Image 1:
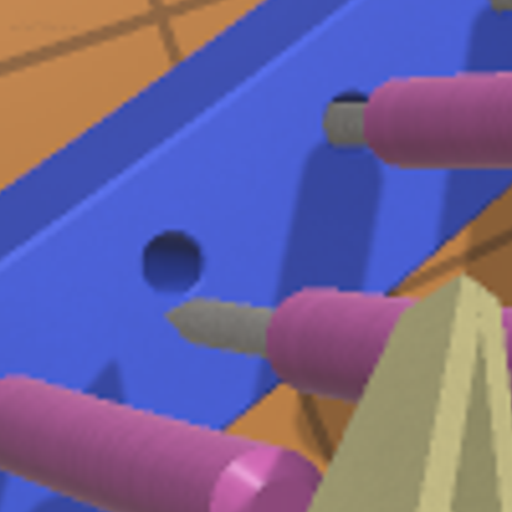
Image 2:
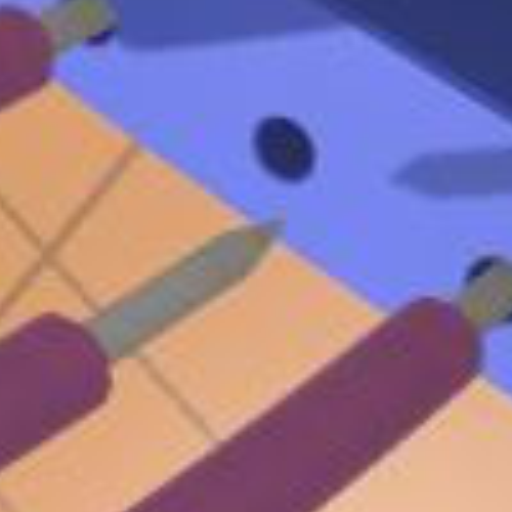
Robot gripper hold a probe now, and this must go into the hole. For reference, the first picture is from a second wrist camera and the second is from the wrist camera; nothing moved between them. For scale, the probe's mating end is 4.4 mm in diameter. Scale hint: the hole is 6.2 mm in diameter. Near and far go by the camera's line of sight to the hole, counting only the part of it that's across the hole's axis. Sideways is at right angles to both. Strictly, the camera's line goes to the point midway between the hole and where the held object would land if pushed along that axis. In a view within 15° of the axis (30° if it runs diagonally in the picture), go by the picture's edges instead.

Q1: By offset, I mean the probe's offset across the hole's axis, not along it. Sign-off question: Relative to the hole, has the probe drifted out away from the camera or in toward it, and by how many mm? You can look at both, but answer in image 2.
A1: In toward the camera, 3.4 mm
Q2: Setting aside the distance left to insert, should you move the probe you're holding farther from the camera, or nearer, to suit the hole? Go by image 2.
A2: Farther
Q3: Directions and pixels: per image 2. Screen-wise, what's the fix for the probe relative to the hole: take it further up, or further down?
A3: Take it further up on the screen.
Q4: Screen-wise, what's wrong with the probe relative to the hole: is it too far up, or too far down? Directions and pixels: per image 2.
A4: It's too far down on the screen.
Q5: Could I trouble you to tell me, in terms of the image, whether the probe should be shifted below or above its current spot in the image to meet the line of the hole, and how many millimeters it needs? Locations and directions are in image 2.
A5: Above, 5.4 mm
